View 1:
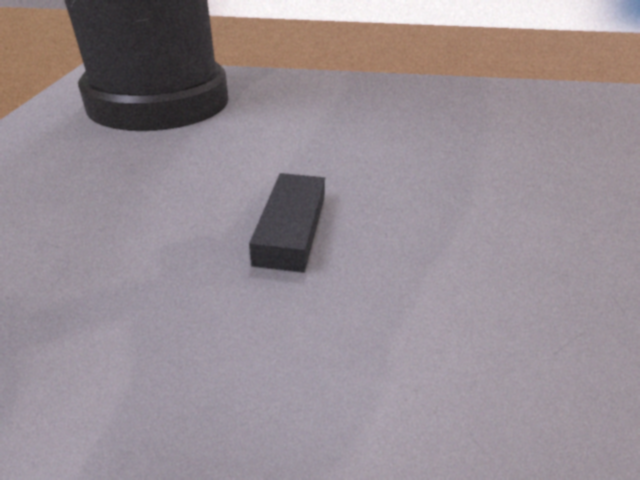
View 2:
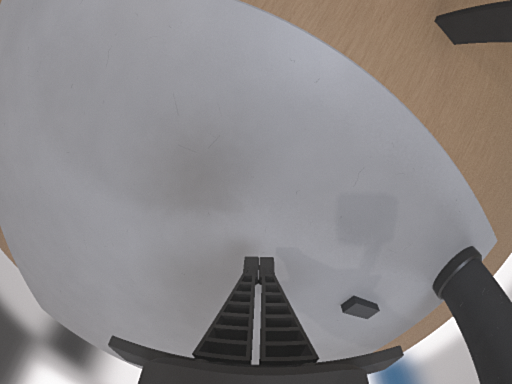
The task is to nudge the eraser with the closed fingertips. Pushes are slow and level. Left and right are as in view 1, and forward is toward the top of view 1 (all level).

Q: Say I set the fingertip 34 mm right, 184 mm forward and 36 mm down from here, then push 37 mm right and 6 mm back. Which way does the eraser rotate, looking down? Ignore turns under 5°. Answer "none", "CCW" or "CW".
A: CW
